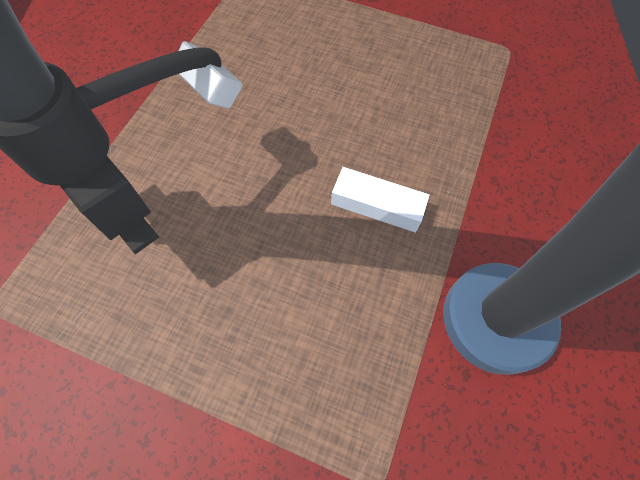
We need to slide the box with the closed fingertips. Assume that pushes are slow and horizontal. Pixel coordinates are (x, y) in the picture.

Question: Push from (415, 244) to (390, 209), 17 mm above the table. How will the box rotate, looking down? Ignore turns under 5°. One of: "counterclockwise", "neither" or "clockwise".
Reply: counterclockwise
